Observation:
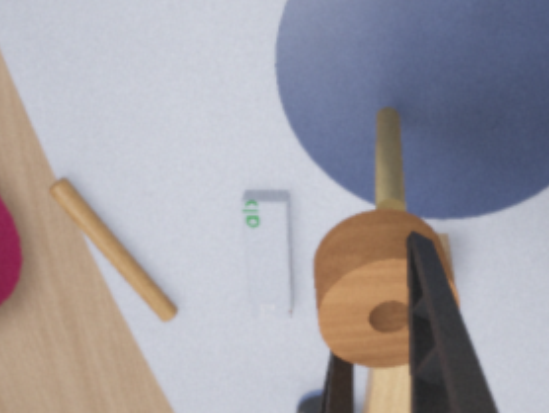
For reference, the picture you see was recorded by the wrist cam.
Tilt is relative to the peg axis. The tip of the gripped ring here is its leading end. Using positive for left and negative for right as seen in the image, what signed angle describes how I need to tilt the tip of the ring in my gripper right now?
-7°

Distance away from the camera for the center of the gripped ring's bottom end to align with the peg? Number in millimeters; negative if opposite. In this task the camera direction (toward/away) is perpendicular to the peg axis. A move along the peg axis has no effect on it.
1.6

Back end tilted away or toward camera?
away

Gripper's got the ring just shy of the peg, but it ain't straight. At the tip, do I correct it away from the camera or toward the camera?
Away

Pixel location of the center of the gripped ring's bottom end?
(378, 263)

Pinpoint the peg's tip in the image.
(390, 212)

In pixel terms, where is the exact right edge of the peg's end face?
(405, 212)

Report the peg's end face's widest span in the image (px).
31

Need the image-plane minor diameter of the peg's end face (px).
27

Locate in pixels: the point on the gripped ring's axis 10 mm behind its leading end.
(384, 290)

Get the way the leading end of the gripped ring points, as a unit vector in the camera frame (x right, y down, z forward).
[-0.13, -0.66, 0.74]

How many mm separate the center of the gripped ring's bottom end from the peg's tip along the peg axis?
27.8 mm

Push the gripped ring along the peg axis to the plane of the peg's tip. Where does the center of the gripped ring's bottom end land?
(378, 207)

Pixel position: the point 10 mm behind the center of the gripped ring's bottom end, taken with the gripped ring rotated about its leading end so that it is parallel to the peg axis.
(378, 287)
